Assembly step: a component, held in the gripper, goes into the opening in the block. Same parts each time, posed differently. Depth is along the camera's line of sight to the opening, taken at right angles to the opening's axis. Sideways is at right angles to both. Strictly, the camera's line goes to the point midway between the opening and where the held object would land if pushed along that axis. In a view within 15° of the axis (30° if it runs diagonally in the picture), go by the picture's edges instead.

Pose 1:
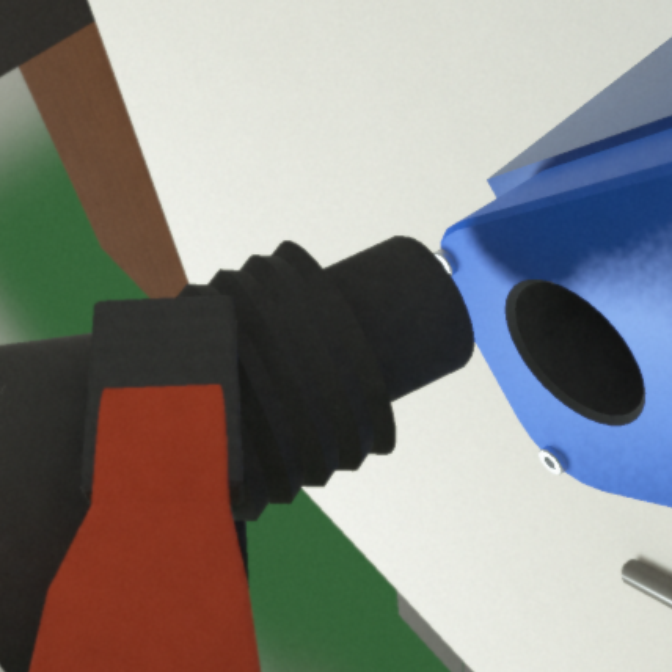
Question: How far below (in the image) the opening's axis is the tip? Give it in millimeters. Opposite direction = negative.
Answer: -16
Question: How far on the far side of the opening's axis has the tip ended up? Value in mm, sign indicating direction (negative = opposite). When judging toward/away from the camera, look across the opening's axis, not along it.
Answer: 2
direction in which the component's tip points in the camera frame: [0.91, -0.39, 0.15]
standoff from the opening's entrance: 11 mm

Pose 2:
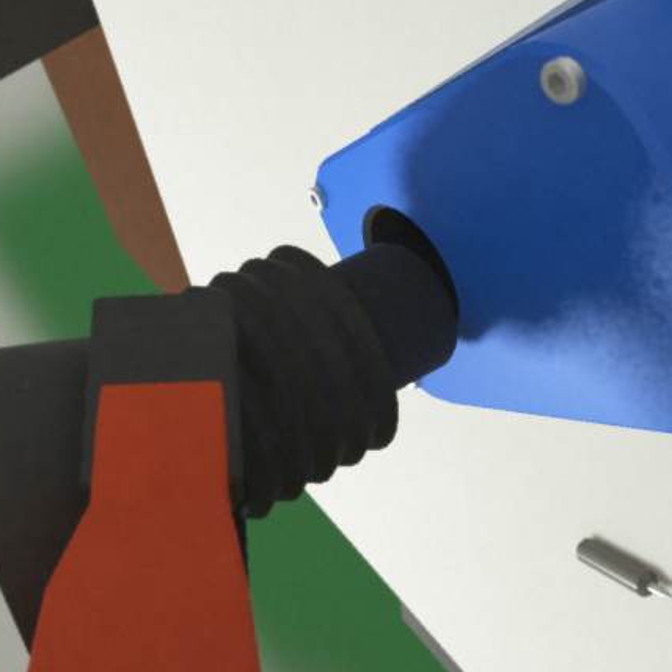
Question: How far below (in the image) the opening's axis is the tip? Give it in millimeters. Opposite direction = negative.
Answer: 4
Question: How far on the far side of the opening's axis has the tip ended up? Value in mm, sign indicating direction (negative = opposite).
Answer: -2
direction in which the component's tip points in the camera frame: [0.87, -0.37, 0.32]
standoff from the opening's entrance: 4 mm

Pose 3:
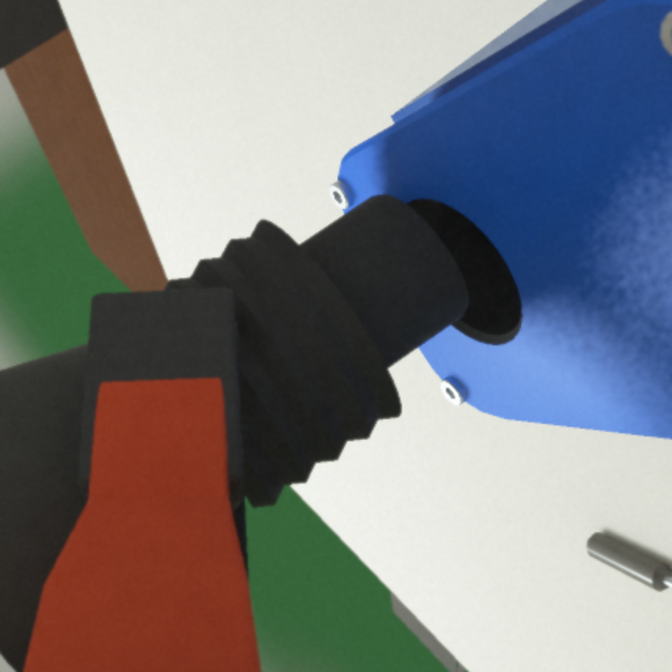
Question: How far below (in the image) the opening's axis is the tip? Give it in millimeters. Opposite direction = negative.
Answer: -5
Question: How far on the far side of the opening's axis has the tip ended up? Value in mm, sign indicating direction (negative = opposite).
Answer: 2
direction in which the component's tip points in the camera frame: [0.83, -0.54, 0.11]
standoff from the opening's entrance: 2 mm

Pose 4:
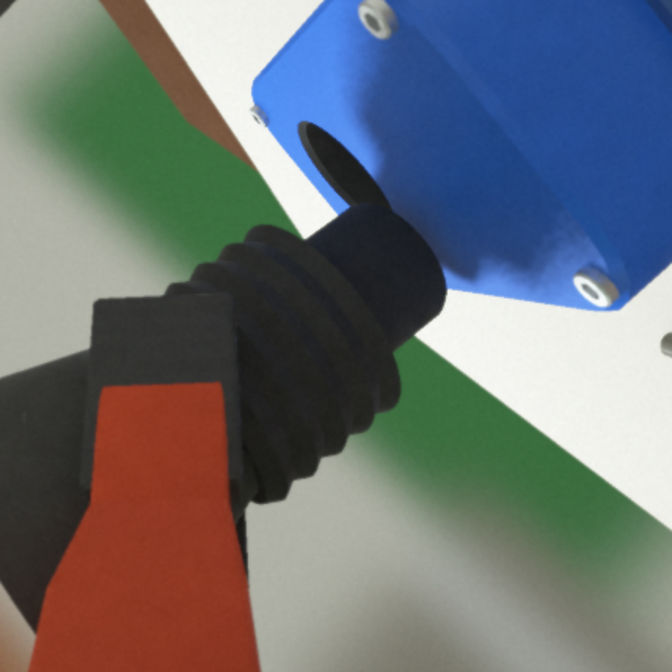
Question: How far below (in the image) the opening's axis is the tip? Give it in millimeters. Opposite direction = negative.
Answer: 15
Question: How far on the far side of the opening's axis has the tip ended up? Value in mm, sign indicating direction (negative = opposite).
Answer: -7
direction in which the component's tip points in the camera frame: [0.79, -0.53, 0.31]
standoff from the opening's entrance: 5 mm

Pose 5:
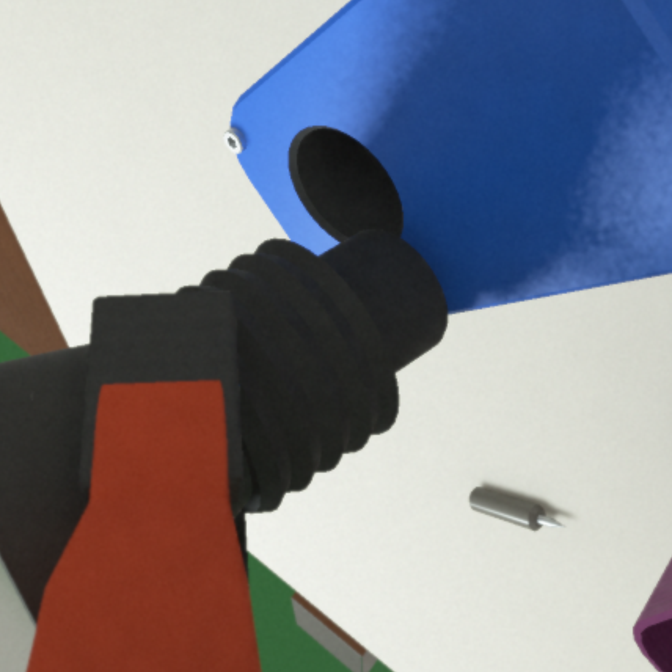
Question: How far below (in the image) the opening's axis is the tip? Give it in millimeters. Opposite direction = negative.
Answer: 16
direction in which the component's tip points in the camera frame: [0.83, -0.43, 0.36]
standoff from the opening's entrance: 2 mm

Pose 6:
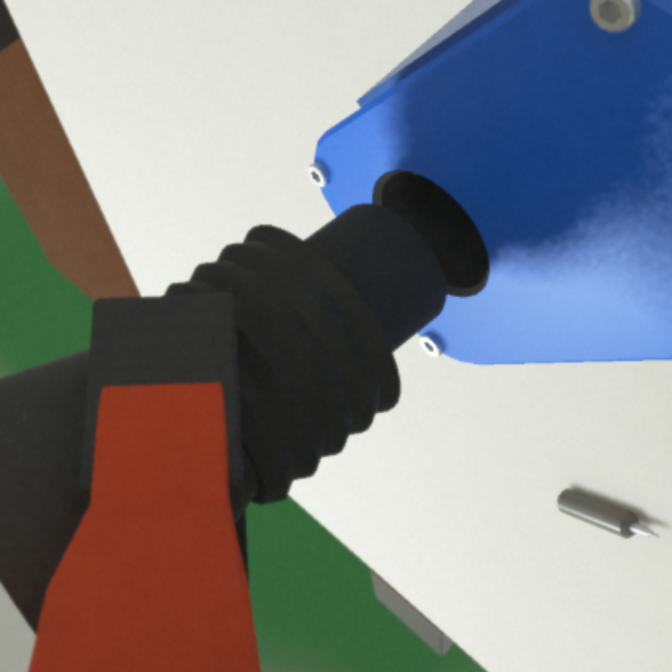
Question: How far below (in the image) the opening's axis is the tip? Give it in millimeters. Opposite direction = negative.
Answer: 0
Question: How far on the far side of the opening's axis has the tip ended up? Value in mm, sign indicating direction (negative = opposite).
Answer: 0
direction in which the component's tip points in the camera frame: [0.79, -0.53, 0.31]
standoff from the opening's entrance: 7 mm
